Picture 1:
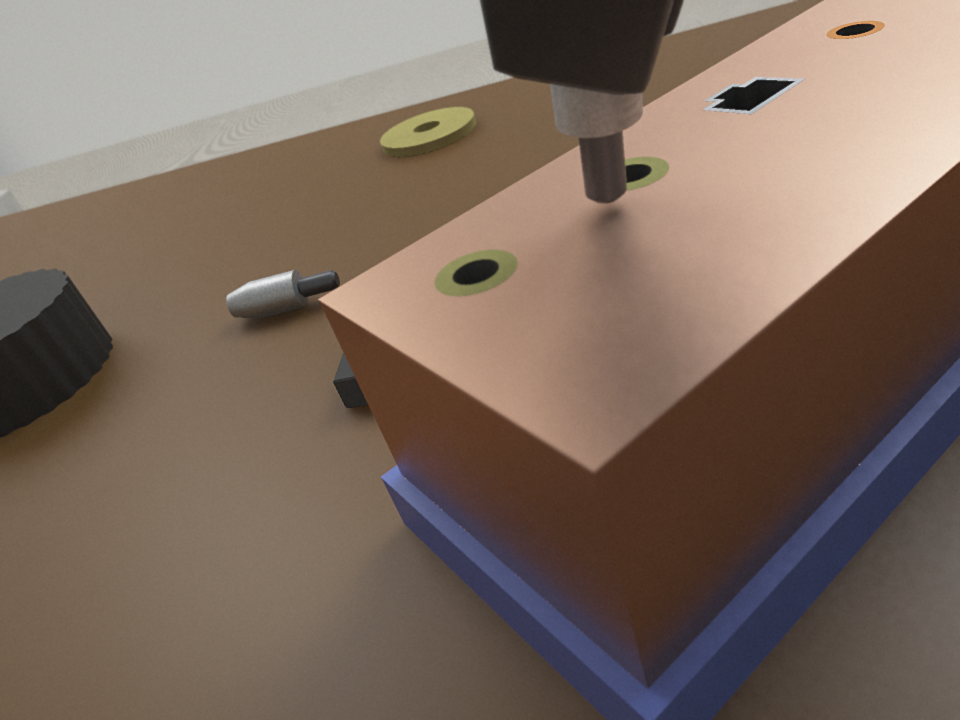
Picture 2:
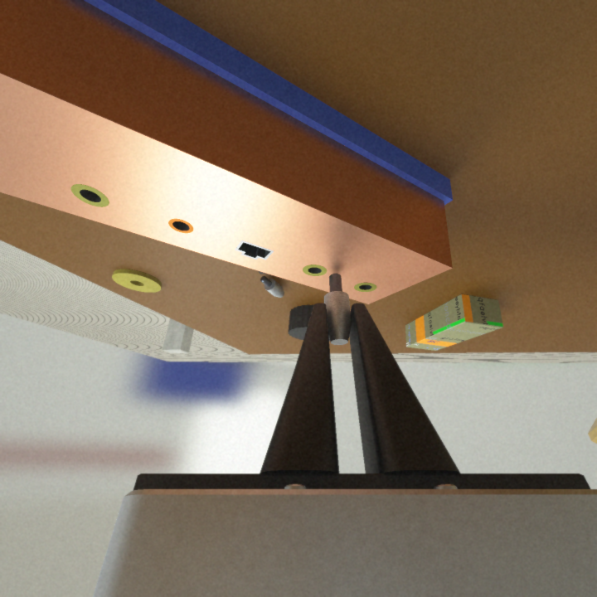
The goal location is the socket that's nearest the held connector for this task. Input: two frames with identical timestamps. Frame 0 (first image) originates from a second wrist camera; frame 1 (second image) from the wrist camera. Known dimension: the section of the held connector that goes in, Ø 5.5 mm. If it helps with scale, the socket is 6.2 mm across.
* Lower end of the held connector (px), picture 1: (606, 195)
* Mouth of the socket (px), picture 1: (629, 173)
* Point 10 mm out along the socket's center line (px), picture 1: (619, 104)
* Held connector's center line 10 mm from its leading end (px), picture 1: (599, 124)
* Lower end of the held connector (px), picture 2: (334, 275)
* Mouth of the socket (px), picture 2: (314, 270)
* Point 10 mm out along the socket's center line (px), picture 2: (313, 290)
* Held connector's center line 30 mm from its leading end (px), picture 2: (339, 338)
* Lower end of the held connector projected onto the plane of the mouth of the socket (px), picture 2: (335, 272)
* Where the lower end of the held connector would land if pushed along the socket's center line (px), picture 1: (607, 204)
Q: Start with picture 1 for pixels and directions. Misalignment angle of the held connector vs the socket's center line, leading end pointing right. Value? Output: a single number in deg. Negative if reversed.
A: -4
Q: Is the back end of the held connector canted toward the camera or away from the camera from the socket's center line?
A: Toward
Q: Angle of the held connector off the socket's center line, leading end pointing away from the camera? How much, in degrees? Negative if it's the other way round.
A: 6
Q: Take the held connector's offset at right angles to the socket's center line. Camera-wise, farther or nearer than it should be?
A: Nearer
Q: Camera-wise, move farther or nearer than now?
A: Farther
